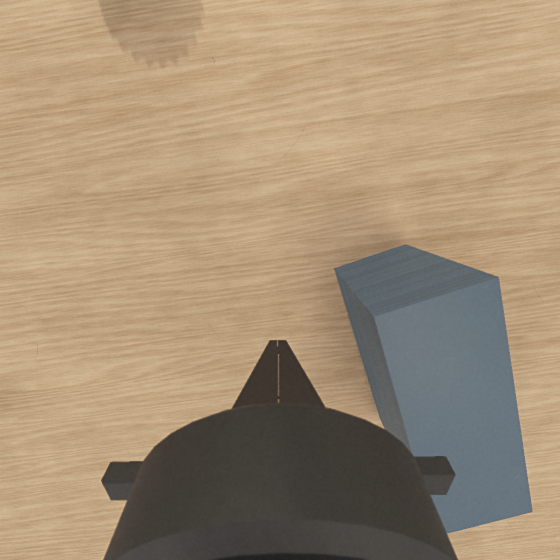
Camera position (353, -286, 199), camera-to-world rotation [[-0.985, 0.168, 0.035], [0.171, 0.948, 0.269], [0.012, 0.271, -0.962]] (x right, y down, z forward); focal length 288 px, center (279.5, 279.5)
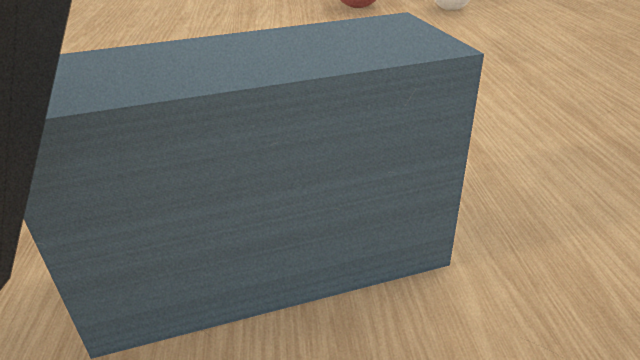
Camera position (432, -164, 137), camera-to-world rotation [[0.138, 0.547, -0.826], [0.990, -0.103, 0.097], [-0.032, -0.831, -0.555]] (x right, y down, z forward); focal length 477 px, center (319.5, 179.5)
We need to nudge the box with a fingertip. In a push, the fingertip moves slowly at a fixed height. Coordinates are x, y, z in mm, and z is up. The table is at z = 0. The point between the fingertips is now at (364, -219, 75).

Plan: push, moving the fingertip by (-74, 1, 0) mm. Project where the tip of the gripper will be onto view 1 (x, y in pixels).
(434, 321)

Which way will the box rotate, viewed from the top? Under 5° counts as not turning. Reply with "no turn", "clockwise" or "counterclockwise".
clockwise

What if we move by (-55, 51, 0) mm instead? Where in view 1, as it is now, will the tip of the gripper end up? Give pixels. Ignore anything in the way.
(398, 415)

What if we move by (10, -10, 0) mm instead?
(253, 330)
